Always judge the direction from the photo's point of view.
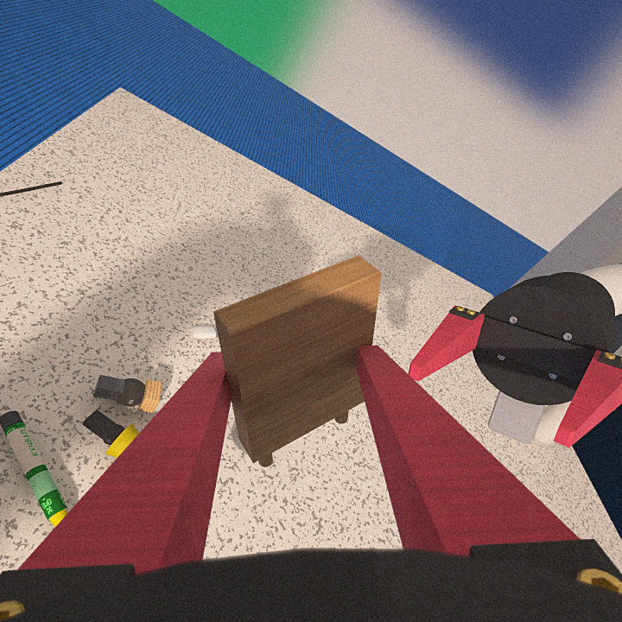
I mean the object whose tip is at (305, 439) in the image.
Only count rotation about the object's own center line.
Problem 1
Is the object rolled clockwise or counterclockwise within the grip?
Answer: Counterclockwise
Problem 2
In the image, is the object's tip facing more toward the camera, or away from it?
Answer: Away
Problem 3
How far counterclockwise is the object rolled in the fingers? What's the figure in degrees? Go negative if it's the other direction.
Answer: 30
